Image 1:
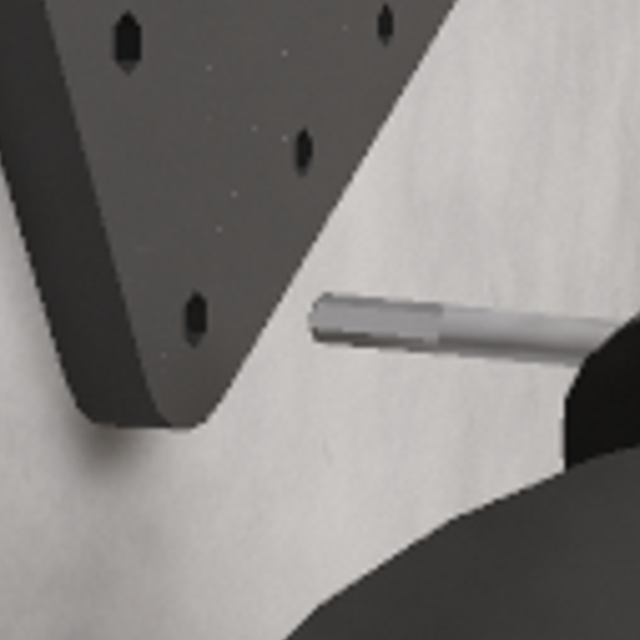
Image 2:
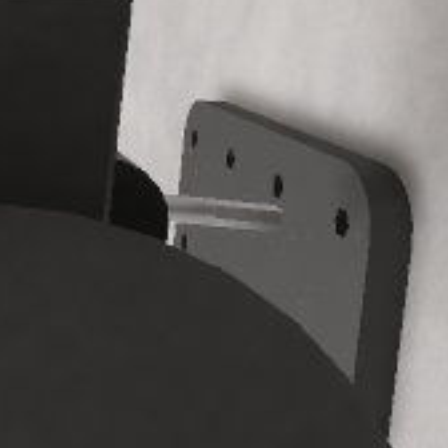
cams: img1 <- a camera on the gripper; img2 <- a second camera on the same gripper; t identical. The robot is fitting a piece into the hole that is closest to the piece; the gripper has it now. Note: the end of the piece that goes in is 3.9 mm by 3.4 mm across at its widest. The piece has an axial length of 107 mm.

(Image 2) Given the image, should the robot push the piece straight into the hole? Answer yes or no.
No. Tilt the piece's tail end 2.3° toward the bottom of the picture, pivoting on its tip. Turn it 13.2° anticlockwise, as seen from its tail end. Shift the piece 0.8 mm toward the viewer. Then guide it straight in.
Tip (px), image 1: [317, 317]
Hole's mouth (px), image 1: [194, 320]
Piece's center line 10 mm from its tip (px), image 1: [445, 329]
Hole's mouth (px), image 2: [341, 222]
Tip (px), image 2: [277, 218]
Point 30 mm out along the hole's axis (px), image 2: [139, 210]
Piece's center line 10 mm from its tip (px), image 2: [211, 212]
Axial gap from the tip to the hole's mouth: 9.2 mm
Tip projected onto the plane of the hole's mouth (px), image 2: [339, 222]
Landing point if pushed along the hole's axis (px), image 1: [198, 312]
